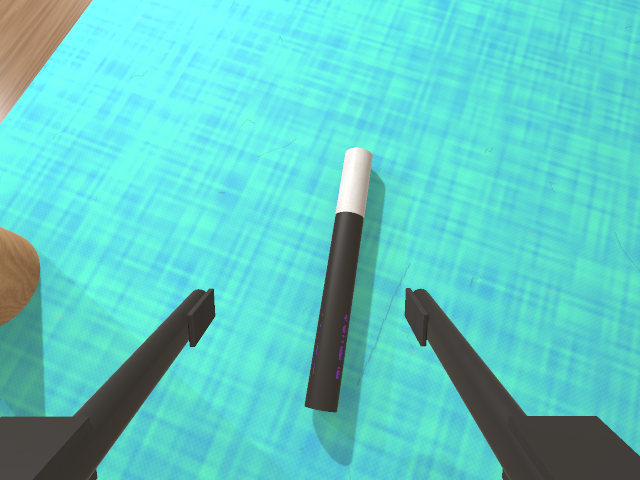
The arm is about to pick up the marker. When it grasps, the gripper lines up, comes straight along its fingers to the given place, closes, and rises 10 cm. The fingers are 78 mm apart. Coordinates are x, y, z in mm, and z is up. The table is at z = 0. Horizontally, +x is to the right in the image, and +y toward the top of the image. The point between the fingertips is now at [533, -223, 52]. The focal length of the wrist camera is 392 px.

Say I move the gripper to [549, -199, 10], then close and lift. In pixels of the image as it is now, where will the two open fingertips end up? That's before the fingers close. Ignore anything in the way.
[268, 269] and [416, 269]

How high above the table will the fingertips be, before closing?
10 mm

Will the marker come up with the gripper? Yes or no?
Yes
